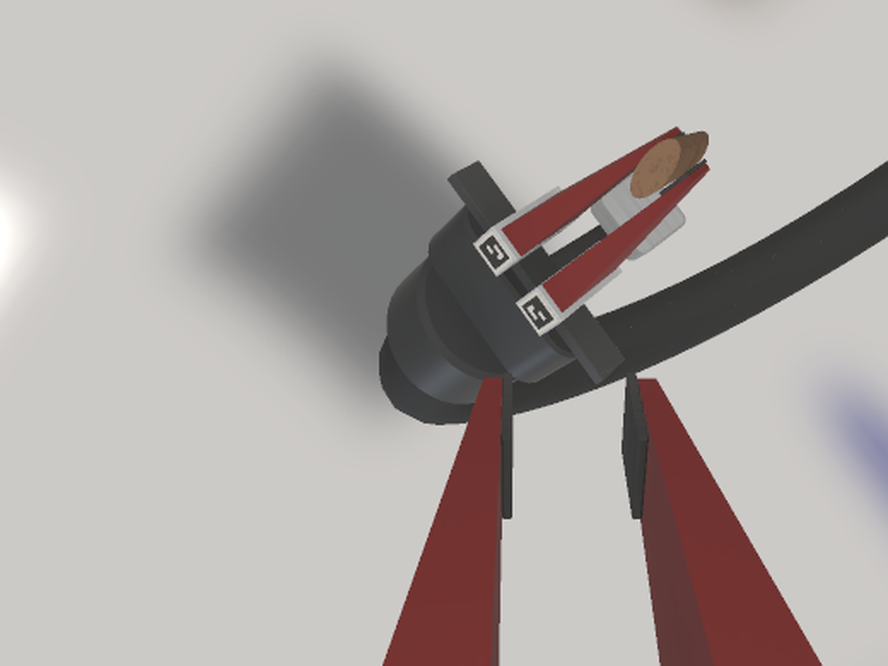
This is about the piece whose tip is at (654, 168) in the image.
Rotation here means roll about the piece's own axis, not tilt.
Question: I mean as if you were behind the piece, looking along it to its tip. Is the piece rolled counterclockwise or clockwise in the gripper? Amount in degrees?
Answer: clockwise, 16°
